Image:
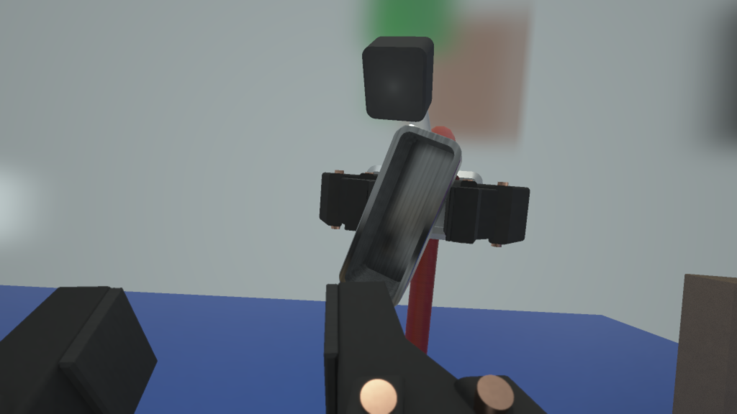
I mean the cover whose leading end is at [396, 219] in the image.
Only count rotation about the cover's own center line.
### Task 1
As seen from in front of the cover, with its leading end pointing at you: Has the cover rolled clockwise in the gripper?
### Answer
yes
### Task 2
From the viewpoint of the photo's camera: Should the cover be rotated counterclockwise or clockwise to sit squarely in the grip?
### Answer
counterclockwise
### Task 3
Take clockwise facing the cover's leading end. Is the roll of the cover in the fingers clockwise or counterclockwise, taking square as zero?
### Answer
clockwise
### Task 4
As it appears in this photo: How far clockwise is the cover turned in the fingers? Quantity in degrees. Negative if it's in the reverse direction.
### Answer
18
